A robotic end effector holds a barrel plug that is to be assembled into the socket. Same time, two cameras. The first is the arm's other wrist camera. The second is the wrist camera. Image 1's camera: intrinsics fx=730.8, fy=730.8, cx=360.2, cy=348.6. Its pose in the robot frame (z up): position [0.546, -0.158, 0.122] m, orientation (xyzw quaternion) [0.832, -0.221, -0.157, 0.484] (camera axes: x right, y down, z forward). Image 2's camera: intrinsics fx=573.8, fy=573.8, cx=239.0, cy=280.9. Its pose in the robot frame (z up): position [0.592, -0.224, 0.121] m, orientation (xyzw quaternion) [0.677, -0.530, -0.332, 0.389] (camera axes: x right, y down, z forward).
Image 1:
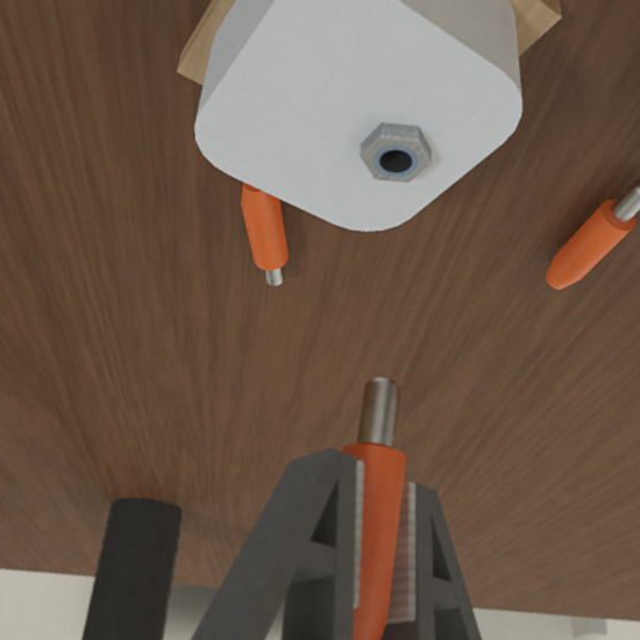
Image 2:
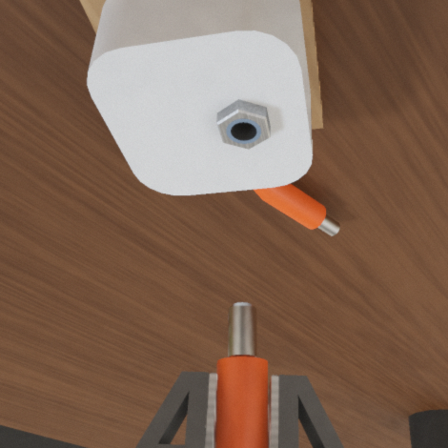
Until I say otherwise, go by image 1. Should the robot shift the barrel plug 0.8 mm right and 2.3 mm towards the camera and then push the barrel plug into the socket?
No. Tilt the barrel plug's back end 5° right and 8° towards the camera, pivoting on its tip. Then make that move, and guide it straight in.
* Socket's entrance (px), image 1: [395, 161]
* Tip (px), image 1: [383, 382]
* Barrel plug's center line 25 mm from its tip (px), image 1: [361, 550]
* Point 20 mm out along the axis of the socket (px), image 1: [392, 253]
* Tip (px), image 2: [242, 305]
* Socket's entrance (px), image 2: [243, 131]
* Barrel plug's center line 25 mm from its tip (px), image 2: [242, 439]
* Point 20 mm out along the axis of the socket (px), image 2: [240, 204]
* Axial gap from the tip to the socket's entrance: 42.4 mm
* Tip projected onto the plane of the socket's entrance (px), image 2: [248, 138]
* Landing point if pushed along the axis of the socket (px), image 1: [391, 170]
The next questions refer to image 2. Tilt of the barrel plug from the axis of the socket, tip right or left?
Left
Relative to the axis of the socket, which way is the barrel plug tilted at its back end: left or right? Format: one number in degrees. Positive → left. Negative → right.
-2
